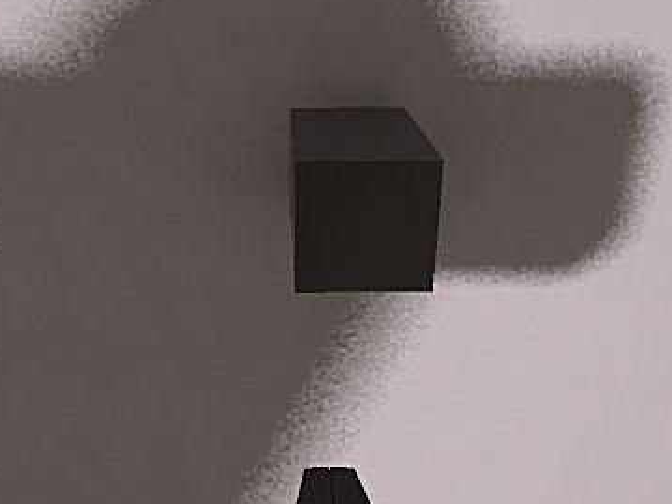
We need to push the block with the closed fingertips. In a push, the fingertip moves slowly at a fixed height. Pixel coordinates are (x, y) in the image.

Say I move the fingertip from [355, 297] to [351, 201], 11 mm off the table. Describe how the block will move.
It slides along with almost no turn.
